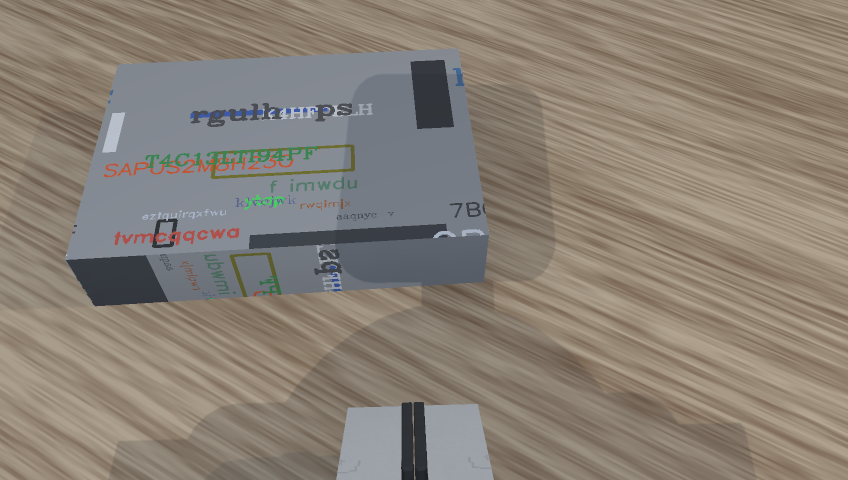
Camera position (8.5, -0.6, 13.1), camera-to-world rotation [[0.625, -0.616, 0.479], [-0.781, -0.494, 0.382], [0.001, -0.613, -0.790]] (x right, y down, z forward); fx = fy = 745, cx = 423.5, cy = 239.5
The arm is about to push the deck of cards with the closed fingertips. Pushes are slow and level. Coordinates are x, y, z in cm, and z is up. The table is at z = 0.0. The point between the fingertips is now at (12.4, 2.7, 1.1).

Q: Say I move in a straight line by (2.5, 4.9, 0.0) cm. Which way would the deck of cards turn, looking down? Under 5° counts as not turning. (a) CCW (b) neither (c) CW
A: b

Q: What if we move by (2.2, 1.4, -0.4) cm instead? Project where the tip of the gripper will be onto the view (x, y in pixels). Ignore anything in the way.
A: (429, 313)
